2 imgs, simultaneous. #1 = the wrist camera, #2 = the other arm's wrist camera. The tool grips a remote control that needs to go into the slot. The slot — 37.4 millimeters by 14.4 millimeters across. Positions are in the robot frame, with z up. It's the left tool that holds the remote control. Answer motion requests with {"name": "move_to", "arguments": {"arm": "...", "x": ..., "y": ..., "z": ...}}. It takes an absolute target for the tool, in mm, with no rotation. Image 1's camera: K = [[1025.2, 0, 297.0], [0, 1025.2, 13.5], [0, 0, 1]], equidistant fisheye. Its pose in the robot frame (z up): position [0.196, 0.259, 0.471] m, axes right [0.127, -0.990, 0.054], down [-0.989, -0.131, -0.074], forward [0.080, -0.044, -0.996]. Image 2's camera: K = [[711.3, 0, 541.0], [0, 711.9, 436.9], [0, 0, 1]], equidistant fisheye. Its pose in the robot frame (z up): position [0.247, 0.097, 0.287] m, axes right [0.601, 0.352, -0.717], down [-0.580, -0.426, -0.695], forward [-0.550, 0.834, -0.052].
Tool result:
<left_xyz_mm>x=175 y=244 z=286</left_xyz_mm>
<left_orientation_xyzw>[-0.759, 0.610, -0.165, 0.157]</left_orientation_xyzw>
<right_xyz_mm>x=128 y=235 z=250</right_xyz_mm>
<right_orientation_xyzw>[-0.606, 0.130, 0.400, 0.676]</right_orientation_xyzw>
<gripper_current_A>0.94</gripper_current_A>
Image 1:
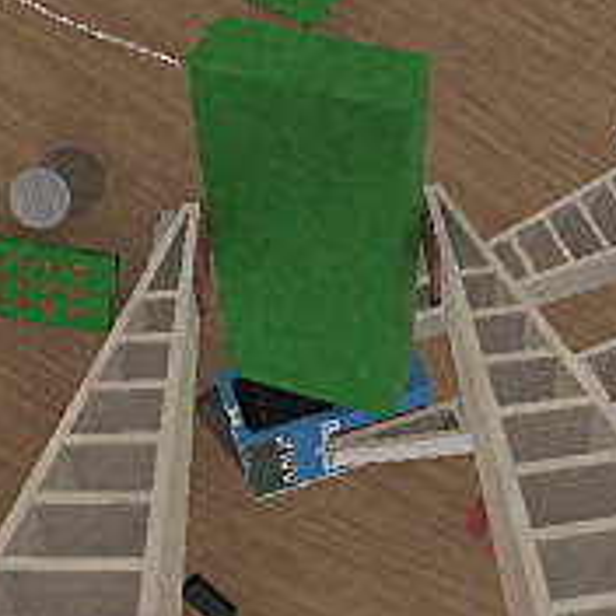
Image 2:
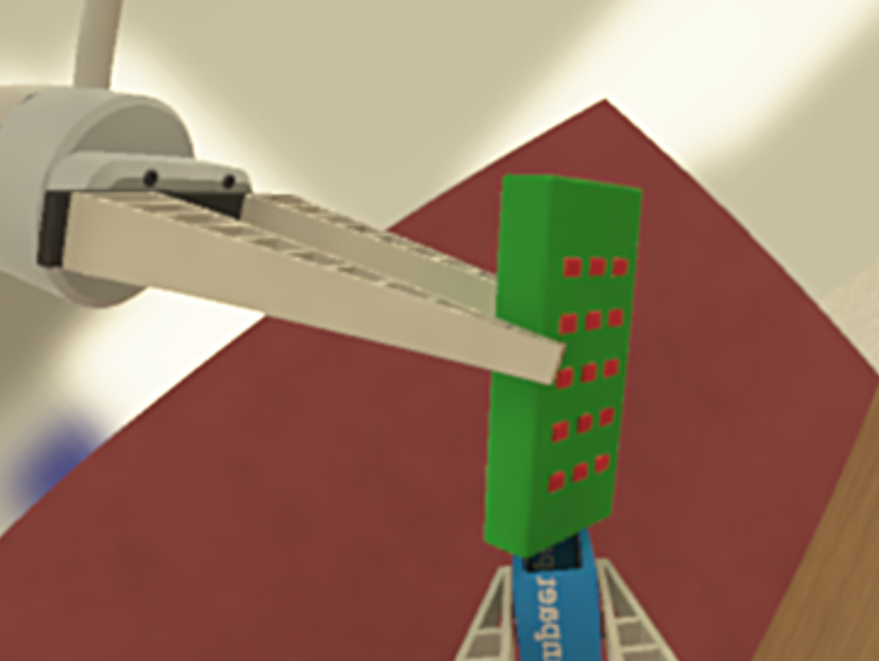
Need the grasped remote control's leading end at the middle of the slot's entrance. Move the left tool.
{"name": "move_to", "arguments": {"arm": "left", "x": 173, "y": 243, "z": 284}}
